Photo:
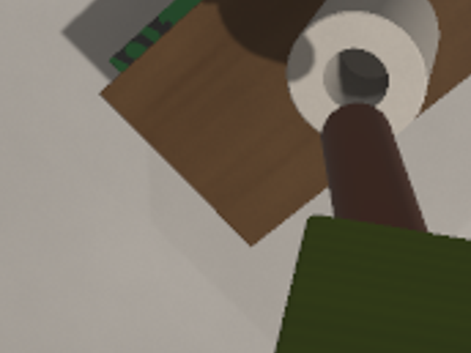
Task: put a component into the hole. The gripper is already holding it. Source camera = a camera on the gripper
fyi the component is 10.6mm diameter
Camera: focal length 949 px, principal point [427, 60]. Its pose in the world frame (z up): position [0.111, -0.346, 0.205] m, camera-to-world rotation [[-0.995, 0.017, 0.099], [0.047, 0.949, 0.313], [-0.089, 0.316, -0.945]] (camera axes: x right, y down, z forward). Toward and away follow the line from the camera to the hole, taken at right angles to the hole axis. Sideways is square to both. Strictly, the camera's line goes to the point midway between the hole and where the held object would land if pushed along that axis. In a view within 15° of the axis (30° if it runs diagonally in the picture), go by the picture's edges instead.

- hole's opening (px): [355, 79]
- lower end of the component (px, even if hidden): [355, 132]
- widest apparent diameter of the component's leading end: 53 px
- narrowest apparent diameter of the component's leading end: 48 px
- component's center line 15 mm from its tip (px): [366, 174]
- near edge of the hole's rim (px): [368, 51]
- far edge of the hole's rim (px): [343, 107]
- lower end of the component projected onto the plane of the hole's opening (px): [375, 84]
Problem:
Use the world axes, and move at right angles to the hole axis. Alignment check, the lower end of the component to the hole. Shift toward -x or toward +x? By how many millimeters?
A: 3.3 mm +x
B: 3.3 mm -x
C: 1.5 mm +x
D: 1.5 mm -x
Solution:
A
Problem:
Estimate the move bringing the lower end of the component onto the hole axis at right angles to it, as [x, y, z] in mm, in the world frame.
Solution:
[3.3, -0.9, 0.0]
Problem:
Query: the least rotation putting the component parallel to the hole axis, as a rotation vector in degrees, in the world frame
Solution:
[1, 15, 0]
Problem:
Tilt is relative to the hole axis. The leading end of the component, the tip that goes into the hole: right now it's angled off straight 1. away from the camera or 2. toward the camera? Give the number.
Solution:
1
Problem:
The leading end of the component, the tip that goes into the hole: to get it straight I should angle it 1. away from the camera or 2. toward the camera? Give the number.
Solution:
2
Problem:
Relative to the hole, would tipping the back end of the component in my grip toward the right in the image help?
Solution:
No
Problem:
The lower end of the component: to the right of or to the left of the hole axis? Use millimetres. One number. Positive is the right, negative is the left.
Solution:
3.4
